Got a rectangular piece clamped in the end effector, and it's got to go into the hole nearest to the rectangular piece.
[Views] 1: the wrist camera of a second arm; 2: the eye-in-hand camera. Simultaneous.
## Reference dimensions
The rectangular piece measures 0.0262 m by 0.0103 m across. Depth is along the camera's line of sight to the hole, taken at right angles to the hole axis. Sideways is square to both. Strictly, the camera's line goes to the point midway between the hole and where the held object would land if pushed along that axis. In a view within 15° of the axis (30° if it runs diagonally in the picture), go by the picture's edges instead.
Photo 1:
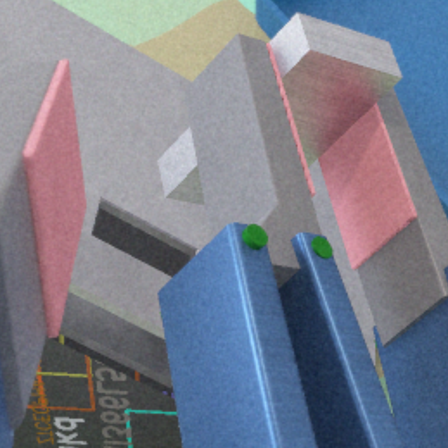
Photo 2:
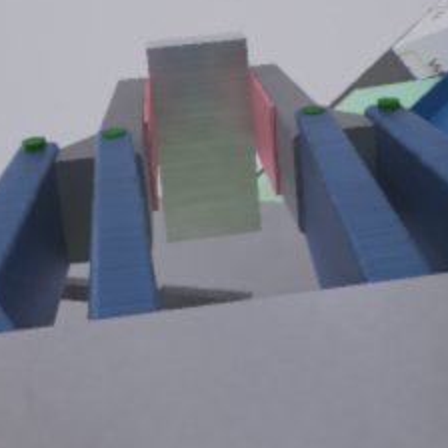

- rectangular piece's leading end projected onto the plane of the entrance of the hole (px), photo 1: (163, 232)
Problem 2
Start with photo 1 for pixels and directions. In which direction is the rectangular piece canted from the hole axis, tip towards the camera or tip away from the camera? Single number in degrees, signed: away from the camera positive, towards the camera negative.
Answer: -0.8
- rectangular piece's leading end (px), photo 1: (208, 188)
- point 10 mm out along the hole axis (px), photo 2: (197, 267)
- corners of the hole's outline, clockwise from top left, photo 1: (101, 199), (196, 249), (191, 285), (93, 234)
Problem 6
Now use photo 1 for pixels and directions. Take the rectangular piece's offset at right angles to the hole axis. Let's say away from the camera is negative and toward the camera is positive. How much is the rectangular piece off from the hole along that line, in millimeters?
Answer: -6.4 mm
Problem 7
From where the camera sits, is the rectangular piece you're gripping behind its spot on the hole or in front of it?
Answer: Behind
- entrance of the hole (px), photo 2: (200, 299)
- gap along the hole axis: 19.3 mm
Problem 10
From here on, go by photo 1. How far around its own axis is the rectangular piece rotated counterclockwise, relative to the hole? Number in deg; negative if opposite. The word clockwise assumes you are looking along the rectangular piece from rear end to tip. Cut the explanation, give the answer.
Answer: 20.9
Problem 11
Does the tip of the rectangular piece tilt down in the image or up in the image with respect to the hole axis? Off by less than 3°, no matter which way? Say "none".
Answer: none
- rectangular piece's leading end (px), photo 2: (212, 228)
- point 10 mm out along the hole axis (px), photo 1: (169, 219)
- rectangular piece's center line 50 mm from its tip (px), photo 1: (339, 57)
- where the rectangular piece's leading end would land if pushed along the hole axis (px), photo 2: (218, 289)
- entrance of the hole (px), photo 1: (146, 242)
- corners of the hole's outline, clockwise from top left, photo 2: (162, 284), (251, 292), (243, 317), (148, 307)
